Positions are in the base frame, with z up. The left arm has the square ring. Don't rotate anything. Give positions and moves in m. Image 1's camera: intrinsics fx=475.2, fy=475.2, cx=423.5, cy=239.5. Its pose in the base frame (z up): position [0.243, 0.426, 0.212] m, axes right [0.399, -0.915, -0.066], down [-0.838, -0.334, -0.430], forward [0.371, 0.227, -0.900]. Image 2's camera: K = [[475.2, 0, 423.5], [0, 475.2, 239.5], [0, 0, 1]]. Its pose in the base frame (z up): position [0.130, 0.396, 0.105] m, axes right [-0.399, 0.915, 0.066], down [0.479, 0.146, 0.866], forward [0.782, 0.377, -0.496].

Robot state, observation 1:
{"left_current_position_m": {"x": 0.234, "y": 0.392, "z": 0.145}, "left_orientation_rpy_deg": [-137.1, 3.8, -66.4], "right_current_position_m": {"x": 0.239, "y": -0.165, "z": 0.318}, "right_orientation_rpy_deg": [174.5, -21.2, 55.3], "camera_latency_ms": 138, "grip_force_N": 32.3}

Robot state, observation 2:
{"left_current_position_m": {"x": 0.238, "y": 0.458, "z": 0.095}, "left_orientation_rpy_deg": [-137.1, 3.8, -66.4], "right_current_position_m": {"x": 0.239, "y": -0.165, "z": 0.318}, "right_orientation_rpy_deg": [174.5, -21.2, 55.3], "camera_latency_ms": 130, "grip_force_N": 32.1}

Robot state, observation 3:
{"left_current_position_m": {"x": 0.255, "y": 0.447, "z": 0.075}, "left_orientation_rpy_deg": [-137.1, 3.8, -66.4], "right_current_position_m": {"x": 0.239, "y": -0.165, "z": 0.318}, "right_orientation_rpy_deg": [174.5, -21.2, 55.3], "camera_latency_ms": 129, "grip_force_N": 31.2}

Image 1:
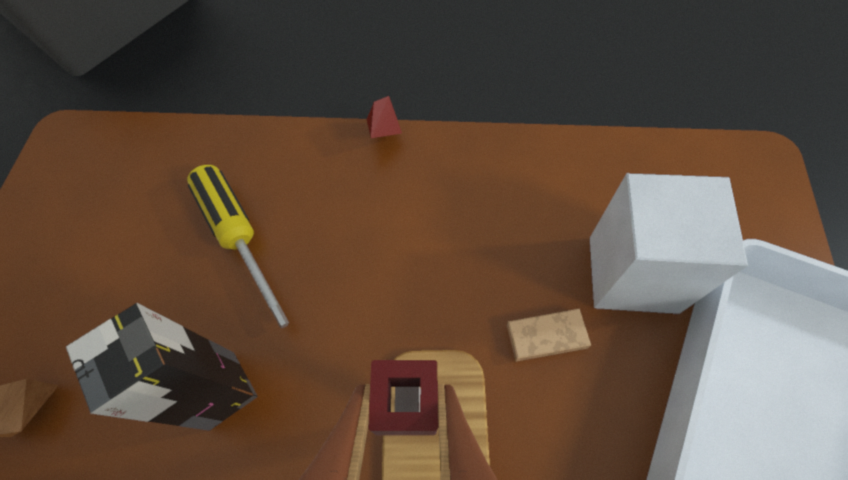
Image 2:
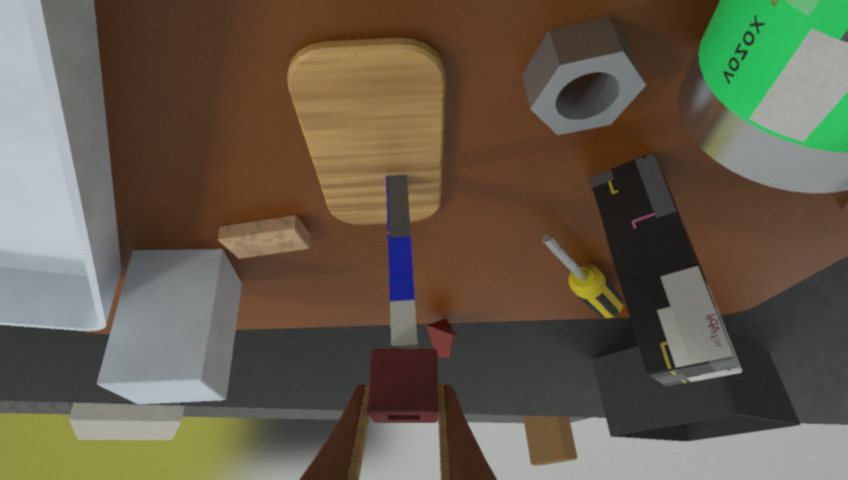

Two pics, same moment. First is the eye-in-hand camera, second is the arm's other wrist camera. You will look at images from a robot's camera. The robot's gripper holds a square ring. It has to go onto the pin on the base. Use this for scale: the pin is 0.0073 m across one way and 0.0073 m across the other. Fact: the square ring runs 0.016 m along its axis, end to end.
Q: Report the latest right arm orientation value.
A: [174.5, -21.2, 55.3]
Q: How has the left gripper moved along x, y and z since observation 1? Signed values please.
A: {"x": 0.021, "y": 0.055, "z": -0.070}
